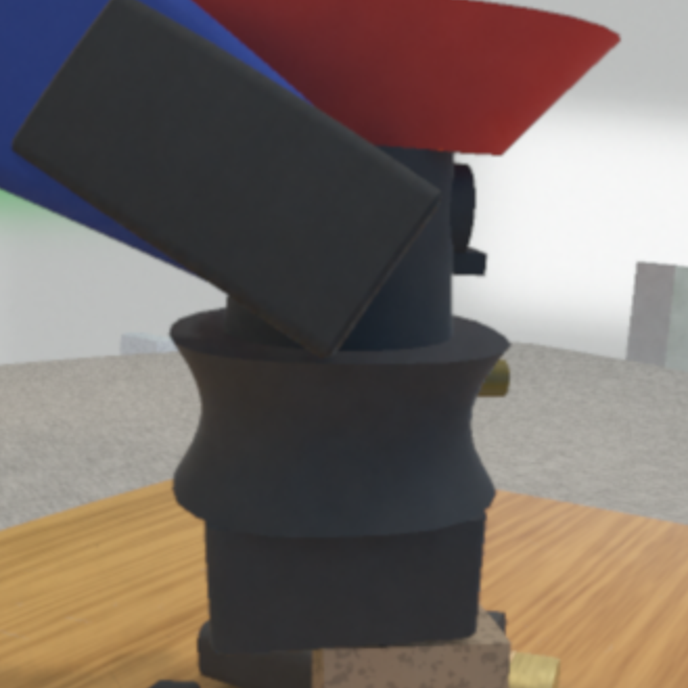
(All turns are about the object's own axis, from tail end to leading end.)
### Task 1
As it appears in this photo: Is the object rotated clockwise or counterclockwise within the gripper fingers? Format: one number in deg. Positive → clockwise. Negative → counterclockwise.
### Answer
-11
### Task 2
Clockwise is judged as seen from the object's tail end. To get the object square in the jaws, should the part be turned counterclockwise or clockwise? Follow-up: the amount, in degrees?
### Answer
11° clockwise
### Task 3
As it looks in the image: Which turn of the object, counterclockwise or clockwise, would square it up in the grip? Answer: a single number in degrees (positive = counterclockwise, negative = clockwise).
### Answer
-11
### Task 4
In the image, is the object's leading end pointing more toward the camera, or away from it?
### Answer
Away
